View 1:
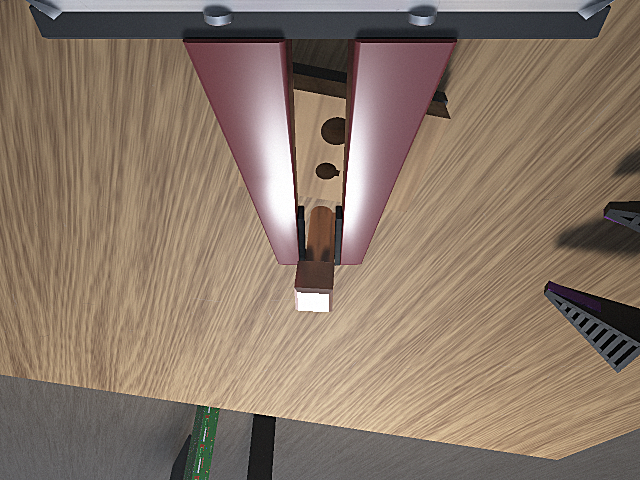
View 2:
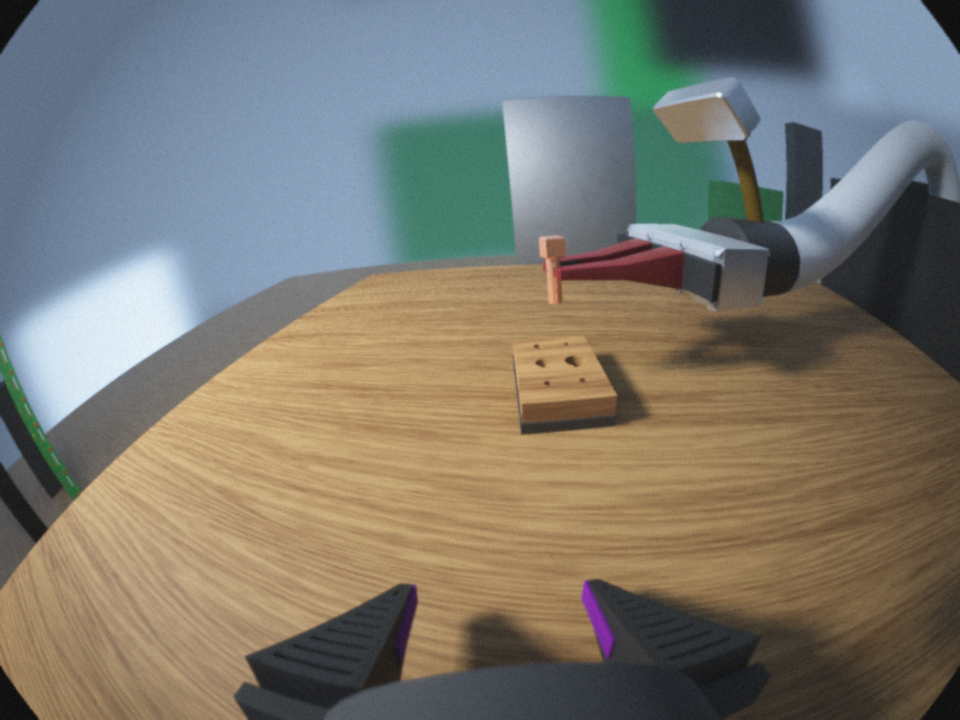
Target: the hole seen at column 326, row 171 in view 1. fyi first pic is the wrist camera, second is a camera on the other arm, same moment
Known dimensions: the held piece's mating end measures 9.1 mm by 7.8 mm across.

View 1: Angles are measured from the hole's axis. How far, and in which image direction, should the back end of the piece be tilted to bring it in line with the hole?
4° to the right

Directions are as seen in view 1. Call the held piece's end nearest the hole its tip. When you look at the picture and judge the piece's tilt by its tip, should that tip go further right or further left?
The tip should go further left.

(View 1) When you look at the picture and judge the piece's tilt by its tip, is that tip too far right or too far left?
The tip is too far right.

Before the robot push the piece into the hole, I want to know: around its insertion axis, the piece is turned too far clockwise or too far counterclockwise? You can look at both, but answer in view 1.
Too far counterclockwise

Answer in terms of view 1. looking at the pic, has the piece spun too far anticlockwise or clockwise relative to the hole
anticlockwise

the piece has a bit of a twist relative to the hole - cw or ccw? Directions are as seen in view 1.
ccw

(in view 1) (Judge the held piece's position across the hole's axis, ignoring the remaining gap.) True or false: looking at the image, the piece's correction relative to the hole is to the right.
True

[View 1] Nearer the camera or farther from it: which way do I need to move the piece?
Farther from it.

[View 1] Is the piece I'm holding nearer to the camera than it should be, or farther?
It's nearer than it should be.
